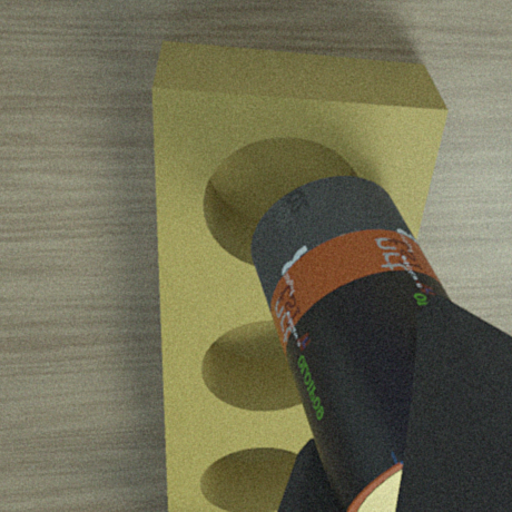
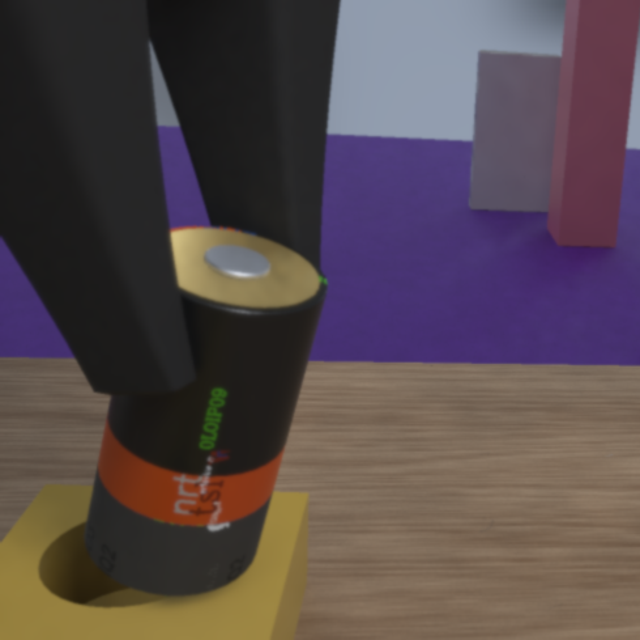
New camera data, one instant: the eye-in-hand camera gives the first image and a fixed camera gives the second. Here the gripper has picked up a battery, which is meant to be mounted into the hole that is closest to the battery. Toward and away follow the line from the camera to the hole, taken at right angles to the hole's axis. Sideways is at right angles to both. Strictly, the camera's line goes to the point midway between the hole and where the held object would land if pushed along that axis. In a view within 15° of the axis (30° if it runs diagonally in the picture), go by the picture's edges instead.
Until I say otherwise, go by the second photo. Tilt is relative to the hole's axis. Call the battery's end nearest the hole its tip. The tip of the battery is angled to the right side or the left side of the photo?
It is angled to the left side.
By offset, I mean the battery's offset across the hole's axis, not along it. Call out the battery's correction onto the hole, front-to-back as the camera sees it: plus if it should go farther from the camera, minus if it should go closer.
+5.1 mm
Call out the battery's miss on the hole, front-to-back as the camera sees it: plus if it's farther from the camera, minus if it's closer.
-5.1 mm
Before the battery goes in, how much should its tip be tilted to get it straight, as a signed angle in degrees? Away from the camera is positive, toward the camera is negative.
-9.3°
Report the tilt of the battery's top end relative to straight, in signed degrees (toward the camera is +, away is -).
+9.3°
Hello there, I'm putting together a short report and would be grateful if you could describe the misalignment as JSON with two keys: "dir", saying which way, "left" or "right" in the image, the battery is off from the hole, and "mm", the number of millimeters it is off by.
{"dir": "right", "mm": 7.5}
